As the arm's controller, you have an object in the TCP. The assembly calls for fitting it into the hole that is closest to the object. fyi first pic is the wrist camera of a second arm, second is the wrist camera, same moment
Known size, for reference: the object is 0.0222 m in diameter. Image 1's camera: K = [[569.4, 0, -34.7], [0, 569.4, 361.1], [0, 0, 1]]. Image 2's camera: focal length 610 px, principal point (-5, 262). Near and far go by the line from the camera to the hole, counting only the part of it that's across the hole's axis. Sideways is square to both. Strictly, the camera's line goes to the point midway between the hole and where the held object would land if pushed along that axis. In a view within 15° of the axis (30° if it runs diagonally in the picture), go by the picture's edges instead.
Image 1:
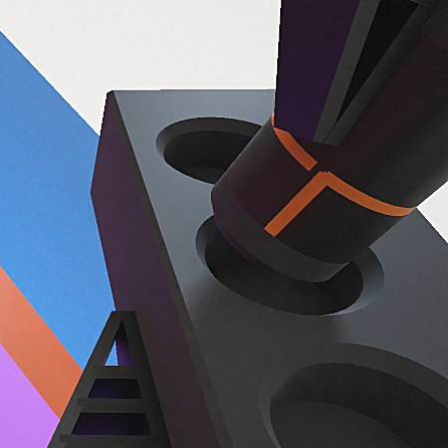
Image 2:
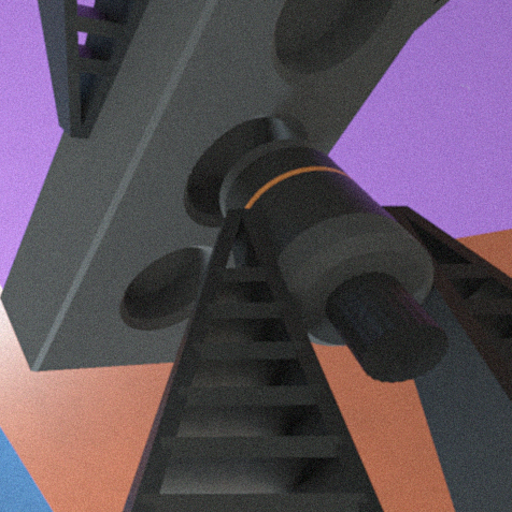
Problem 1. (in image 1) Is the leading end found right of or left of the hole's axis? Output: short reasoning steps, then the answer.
Leading end at (264, 237), hole at (286, 254)
Gap along the axis ≈ 3.3 mm
Pushed straight in, it lands at (256, 254)
Its miss has a component of 27.6 px left
Scale that way ≈ 6.76 px/mm
Offset = 27.6 / 6.76 = 4.1 mm
Final answer: left

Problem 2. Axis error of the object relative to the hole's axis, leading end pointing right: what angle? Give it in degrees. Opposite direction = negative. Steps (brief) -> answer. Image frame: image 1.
Leading end at (264, 237)
20 mm back along its center line: (375, 125)
If it were straight, that would be at (321, 110)
The difference has a component of 56.2 px right
At about 8.55 px/mm, that's 56.2 / 8.55 = 6.6 mm
Its back end leans asin(6.6 / 20) = 19° that way, so its leading end points left
Final answer: -19

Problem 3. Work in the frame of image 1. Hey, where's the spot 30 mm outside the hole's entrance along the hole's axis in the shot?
(387, 56)

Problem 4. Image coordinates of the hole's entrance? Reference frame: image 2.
(245, 174)

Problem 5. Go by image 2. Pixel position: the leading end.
(271, 185)

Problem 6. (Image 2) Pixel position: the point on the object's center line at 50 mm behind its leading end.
(400, 348)

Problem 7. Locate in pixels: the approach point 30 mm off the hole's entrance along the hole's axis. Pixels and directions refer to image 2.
(345, 271)

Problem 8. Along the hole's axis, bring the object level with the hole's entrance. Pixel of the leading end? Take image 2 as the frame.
(262, 176)
